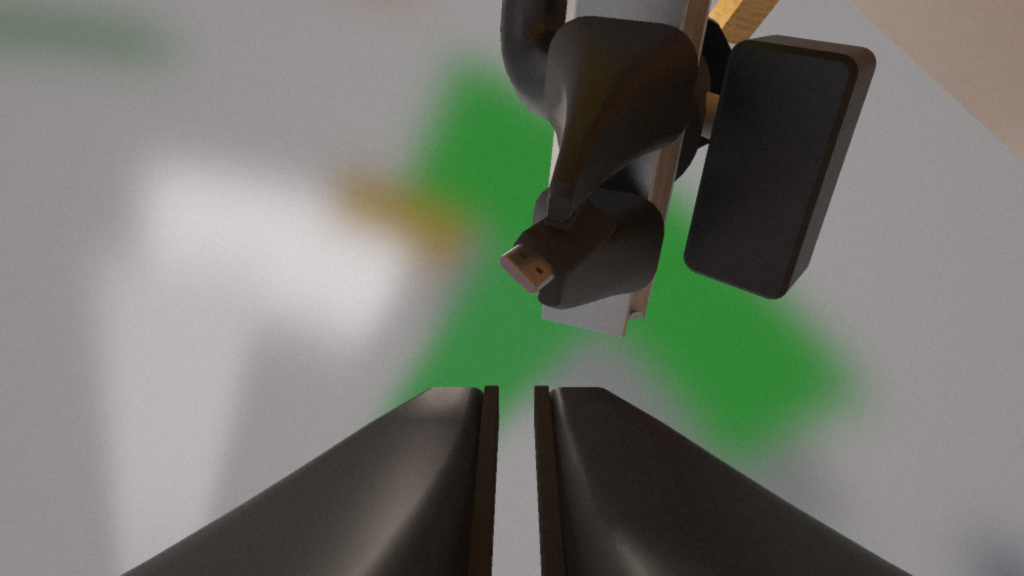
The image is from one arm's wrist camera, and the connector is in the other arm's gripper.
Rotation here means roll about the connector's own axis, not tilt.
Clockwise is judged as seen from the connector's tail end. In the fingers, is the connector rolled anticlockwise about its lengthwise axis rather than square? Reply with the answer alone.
Yes
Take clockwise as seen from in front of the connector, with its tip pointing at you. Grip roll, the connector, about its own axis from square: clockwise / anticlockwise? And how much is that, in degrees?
28° clockwise
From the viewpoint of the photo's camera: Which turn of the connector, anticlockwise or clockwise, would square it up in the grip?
Anticlockwise
